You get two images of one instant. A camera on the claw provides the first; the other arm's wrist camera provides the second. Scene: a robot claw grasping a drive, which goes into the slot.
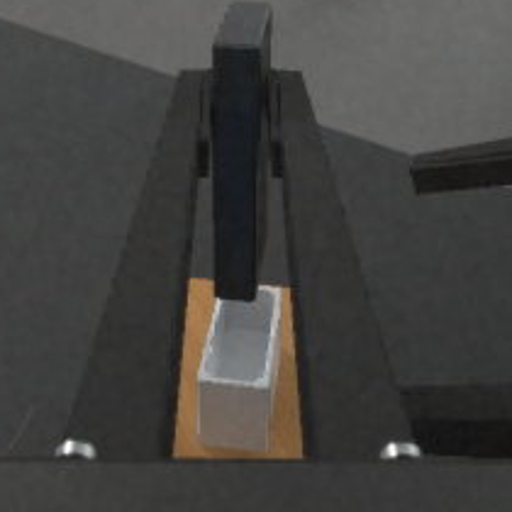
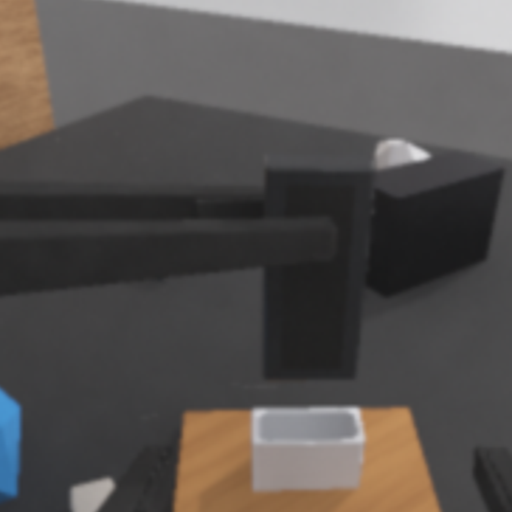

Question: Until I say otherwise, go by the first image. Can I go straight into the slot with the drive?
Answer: Yes. It's lined up and straight, so push it straight in.
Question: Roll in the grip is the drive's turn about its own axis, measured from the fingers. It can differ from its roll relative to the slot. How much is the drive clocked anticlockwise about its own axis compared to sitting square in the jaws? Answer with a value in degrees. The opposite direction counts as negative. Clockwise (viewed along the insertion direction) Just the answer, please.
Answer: -8
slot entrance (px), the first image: (242, 330)
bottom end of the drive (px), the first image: (241, 264)
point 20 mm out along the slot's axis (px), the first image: (243, 273)
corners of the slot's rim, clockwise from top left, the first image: (225, 285), (276, 290), (263, 382), (204, 375)
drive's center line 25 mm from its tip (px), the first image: (242, 187)
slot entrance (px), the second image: (307, 424)
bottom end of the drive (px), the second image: (309, 372)
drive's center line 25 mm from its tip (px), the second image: (312, 308)
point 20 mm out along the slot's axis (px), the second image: (309, 380)
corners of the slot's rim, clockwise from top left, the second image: (256, 411), (353, 410), (359, 438), (257, 440)
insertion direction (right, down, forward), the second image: [-0.06, 0.83, 0.56]
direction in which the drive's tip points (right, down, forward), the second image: [-0.06, 0.83, 0.56]
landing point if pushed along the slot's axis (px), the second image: (306, 424)
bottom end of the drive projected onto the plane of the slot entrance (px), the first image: (241, 330)
